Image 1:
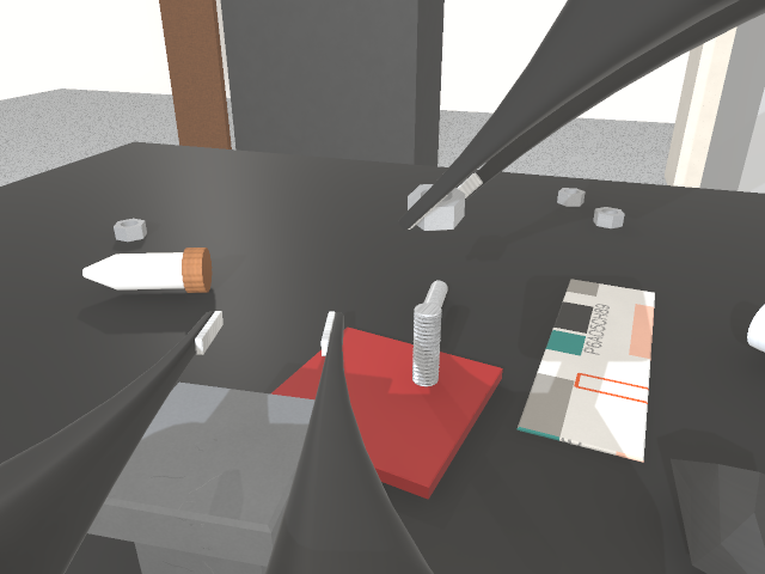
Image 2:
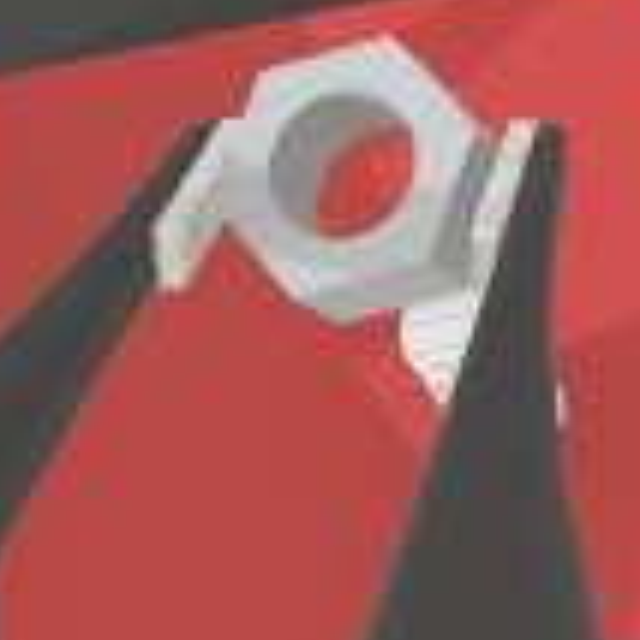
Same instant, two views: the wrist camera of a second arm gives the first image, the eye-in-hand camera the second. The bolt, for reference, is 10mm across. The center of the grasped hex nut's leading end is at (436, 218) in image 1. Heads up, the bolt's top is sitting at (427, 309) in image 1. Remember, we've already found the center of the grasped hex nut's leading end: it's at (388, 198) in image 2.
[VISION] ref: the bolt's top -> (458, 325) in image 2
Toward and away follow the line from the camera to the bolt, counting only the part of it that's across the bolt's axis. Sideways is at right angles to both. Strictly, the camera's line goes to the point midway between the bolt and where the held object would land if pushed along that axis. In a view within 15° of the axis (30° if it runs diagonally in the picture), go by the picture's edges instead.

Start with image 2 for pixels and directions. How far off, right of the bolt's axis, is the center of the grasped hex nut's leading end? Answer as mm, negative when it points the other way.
0.3
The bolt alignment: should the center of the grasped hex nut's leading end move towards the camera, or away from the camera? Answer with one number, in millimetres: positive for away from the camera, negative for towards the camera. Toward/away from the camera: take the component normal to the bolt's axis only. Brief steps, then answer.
Image 2: leading end at (388, 198), bolt at (458, 325)
Image 1: leading end at (436, 218), bolt at (427, 309)
Let g be the gap along the axis, d the offset away from image 2's camera, and s the offset to the right in image 2
s ≈ 0.3 mm
In image 2 it looks 10.0 mm out along the axis: 0.34 g + 0.94 d = 10.0
In image 1 it looks 29.8 mm out along the axis: 0.88 g + 0.02 d + 0.47 s = 29.8
Solving: g = 33.7 mm, d = -1.6 mm
=> 1.6
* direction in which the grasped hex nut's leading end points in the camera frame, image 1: [0.03, 0.81, 0.58]
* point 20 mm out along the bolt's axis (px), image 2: (411, 246)
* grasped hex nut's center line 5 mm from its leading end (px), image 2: (361, 178)
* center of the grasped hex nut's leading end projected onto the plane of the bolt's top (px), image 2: (471, 338)
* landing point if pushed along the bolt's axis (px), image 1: (432, 308)
